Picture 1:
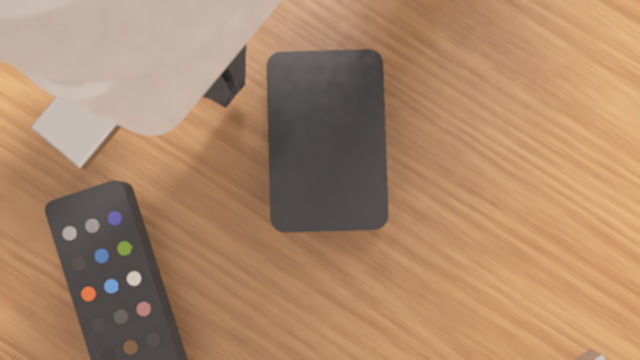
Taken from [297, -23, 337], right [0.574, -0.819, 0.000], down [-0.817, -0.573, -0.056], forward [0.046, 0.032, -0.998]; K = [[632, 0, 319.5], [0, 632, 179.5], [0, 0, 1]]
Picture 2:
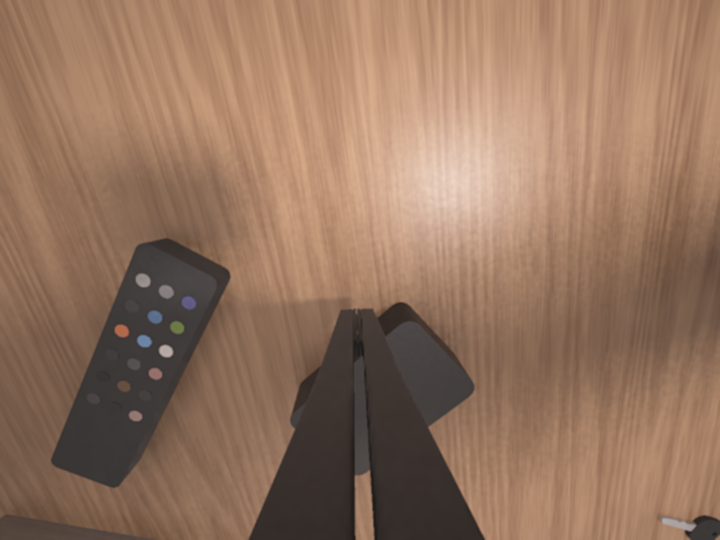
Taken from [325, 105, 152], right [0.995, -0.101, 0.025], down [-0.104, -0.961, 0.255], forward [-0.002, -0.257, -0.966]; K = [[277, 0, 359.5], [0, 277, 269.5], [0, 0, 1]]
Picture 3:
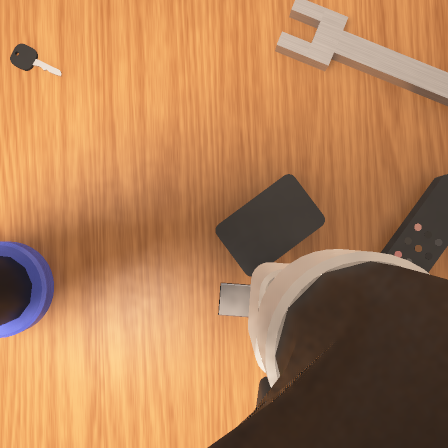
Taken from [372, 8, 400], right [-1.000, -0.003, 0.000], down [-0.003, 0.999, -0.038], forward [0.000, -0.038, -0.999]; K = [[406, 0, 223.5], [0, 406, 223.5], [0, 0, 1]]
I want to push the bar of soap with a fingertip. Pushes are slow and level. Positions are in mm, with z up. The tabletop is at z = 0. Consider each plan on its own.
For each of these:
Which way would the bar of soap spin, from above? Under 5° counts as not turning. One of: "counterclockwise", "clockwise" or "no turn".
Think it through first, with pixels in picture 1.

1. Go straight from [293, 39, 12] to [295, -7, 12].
Center of mass: [326, 143]
Path: [218, 151] to [292, 200]
Looking along the push, its line passes 34 mm right of the center of mass.
Pushing on the right turns it counterclockwise.
Answer: counterclockwise

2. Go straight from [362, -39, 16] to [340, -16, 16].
Center of mass: [326, 143]
Path: [418, 129] to [356, 137]
Looking along the push, its line passes 1 mm right of the center of mass.
That leaves almost no lever to turn it.
Answer: no turn

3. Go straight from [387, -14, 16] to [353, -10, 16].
Center of mass: [326, 143]
Path: [406, 60] to [361, 110]
Looking along the push, its line passes 2 mm left of the center of mass.
The fingertip meets that side 46° from head-on, so it slides along it, and the force ends up right of the center of mass.
That turns it counterclockwise.
Answer: counterclockwise

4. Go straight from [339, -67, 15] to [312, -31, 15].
Center of mass: [326, 143]
Path: [438, 196] to [350, 199]
Looking along the push, its line passes 29 mm left of the center of mass.
Pushing on the left turns it clockwise.
Answer: clockwise

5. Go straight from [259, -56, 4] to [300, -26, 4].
Center of mass: [326, 143]
Path: [330, 310] to [327, 213]
Looking along the push, its line passes 1 mm left of the center of mass.
That leaves almost no lever to turn it.
Answer: no turn
